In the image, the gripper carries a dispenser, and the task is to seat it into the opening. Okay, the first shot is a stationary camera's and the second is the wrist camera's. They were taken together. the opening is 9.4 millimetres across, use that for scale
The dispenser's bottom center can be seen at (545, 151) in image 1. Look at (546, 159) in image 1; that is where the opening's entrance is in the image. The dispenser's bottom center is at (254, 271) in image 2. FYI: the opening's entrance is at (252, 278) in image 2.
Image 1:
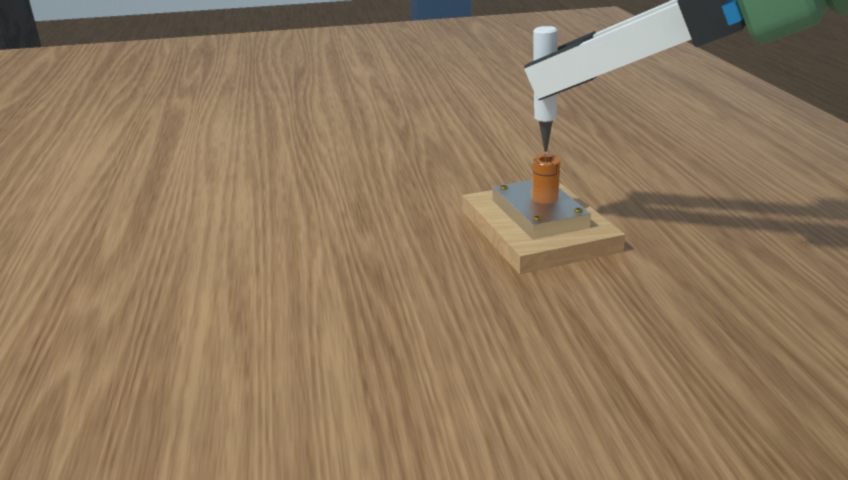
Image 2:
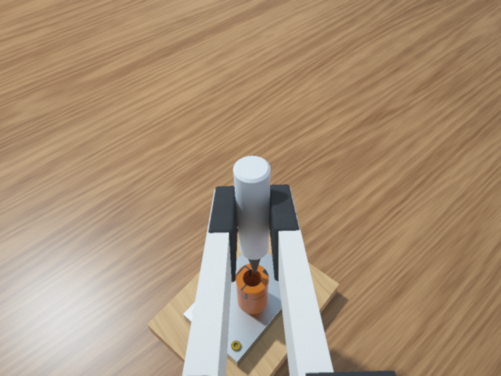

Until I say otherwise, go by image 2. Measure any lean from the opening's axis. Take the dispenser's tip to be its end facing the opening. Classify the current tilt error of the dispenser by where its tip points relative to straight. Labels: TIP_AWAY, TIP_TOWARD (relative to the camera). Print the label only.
TIP_TOWARD

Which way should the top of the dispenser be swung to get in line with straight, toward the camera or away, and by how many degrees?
Toward the camera, 3°

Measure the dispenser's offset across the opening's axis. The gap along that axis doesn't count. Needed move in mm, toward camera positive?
1.3 mm

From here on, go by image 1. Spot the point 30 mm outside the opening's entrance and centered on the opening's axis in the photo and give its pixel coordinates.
(548, 111)

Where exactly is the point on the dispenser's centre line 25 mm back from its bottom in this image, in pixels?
(545, 111)

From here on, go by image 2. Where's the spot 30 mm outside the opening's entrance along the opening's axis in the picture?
(251, 247)

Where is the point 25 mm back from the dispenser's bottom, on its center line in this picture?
(254, 242)

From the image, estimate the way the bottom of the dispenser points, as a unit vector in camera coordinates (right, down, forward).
[0.02, 0.66, 0.75]

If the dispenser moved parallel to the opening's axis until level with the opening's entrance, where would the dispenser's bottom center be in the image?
(254, 275)

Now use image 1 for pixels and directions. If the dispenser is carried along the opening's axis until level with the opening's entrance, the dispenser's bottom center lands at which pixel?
(545, 158)
